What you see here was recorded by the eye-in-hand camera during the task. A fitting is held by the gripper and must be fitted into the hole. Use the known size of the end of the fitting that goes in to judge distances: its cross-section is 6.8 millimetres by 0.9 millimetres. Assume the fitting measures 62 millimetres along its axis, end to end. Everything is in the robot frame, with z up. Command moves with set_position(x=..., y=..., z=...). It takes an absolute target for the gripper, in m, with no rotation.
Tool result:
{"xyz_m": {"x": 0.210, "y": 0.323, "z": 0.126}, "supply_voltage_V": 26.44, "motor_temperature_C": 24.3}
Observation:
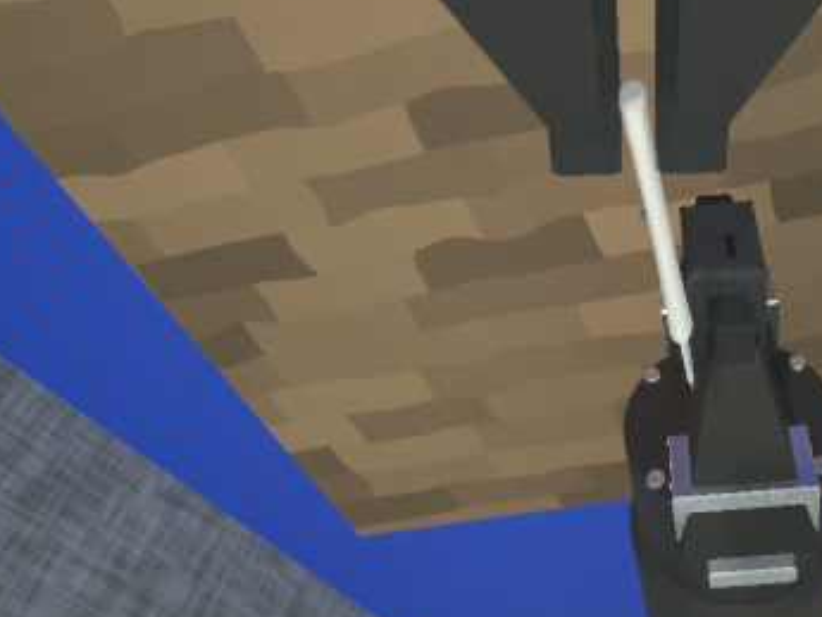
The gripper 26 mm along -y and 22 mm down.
set_position(x=0.210, y=0.297, z=0.104)
